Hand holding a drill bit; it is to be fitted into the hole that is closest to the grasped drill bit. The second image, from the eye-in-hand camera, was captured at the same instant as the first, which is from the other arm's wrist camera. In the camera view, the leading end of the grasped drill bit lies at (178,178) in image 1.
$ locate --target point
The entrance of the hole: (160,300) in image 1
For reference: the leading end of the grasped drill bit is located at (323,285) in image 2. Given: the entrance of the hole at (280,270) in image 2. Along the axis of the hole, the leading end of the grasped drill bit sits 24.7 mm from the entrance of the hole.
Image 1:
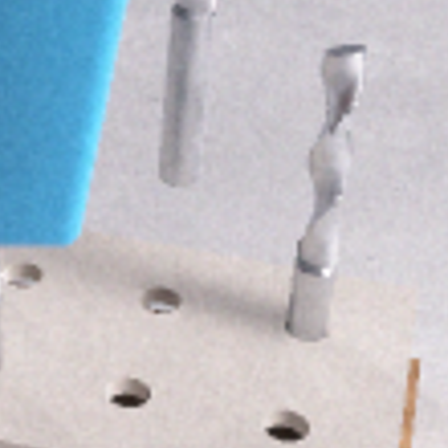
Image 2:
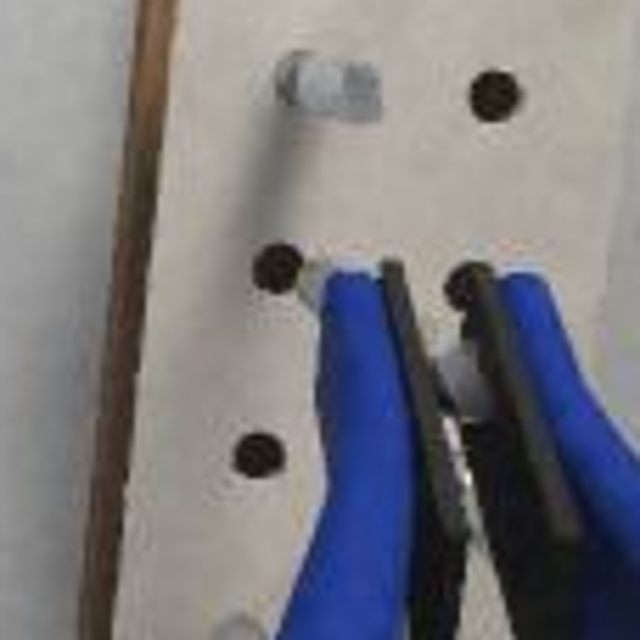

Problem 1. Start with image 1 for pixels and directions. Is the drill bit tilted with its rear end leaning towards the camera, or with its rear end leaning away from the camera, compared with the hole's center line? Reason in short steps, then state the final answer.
If it were straight, the drill bit would be seen about 56° from end-on
It's seen about 54° from end-on
Its rear end leans 56 - 54 = 2° towards the camera, so its leading end points away from the camera
=> Towards
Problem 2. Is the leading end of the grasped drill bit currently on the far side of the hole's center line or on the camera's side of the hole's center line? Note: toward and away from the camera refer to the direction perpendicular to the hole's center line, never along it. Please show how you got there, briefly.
Leading end at (178,178), hole at (160,300)
Gap along the axis ≈ 24.7 mm
Pushed straight in, it lands at (168,309)
Its miss has a component of 7.9 px towards the camera
Scale that way ≈ 3.97 px/mm
Offset = 7.9 / 3.97 = 2.0 mm
=> Camera's side
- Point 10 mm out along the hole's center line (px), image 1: (163,249)
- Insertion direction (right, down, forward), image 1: [0.05, 0.84, 0.55]
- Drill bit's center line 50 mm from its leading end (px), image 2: (425,356)
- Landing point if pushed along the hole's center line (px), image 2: (296,257)
